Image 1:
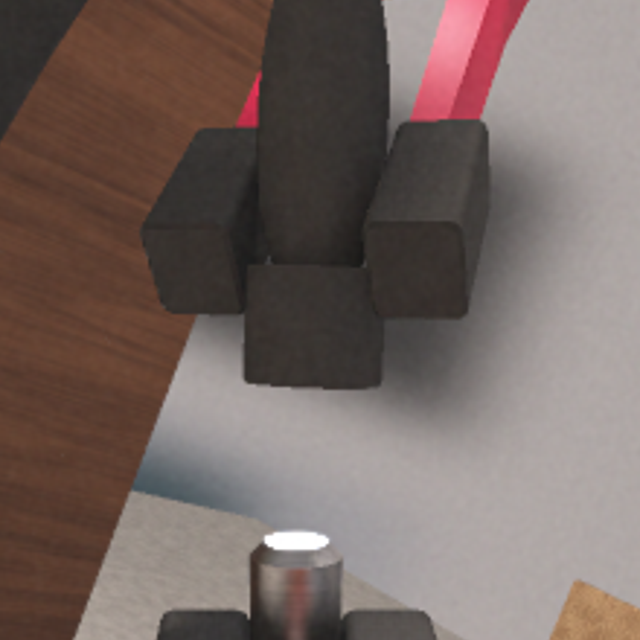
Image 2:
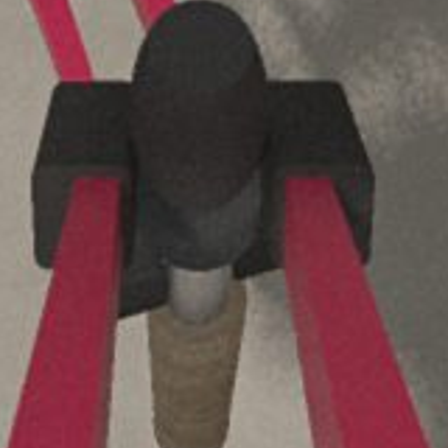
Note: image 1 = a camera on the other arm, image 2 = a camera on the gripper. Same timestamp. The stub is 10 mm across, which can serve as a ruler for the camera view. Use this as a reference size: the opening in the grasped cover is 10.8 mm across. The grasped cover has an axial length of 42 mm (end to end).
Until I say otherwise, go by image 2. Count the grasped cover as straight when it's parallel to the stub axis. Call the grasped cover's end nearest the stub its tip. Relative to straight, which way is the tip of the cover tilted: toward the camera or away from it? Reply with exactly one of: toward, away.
away

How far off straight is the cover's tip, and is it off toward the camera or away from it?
4°, away from the camera

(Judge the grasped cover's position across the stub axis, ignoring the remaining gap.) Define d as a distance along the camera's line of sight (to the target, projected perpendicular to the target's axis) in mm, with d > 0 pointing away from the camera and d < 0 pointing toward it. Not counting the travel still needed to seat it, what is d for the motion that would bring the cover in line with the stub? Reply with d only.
4.1

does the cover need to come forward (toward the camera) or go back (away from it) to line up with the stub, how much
back, 4.1 mm

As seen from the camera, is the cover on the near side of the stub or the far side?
near
